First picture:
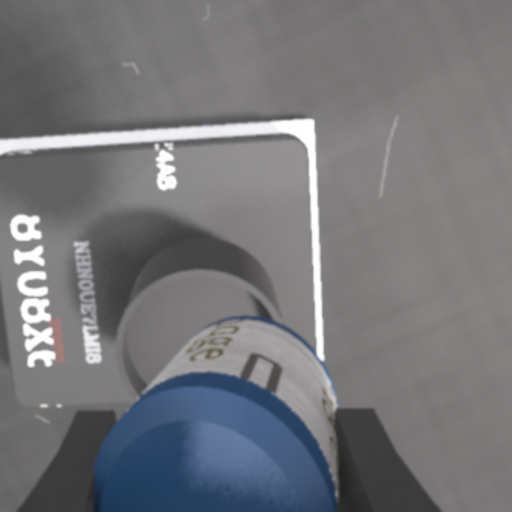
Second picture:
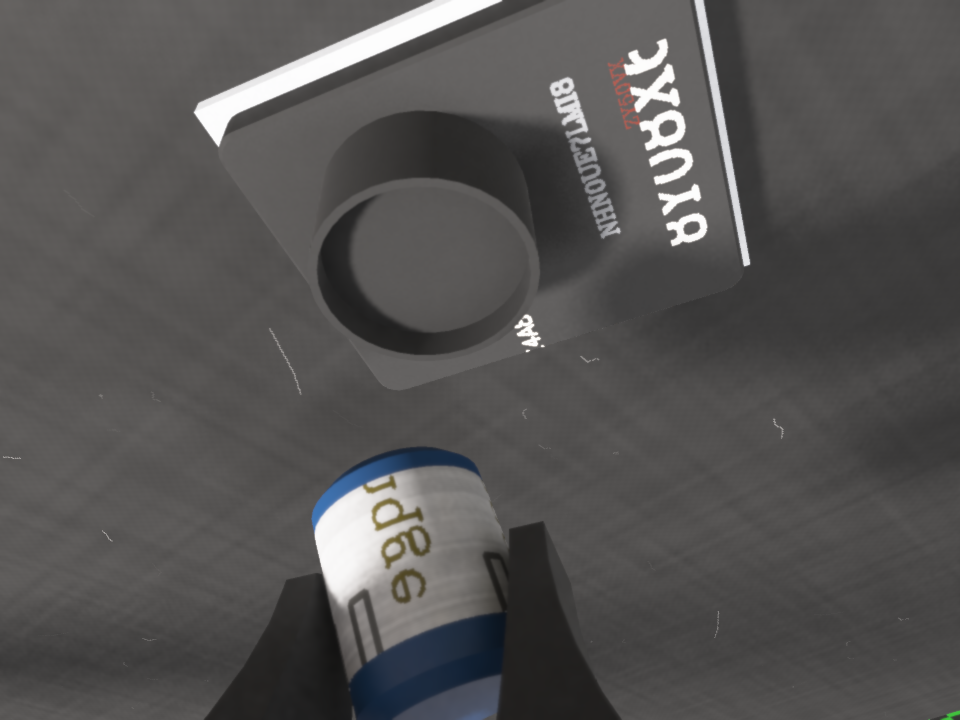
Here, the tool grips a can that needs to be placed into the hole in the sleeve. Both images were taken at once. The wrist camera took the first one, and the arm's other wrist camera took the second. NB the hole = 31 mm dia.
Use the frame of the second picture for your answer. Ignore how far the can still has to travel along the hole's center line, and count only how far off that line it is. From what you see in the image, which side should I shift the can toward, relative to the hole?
The right
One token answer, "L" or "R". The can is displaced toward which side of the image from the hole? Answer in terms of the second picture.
L
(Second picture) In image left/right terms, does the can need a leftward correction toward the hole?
No
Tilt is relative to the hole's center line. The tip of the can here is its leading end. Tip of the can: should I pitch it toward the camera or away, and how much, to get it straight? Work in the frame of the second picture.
Away, 6°
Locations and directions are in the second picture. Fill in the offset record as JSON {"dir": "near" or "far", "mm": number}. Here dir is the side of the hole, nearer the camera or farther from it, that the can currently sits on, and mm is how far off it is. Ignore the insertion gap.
{"dir": "far", "mm": 12.5}
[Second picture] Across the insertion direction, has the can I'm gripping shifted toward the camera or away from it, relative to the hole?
It has shifted away from the camera.
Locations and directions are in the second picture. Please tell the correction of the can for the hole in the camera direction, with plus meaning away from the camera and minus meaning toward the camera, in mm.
-12.5 mm
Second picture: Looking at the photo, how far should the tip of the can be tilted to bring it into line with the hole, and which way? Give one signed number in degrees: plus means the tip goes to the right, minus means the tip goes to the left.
17°
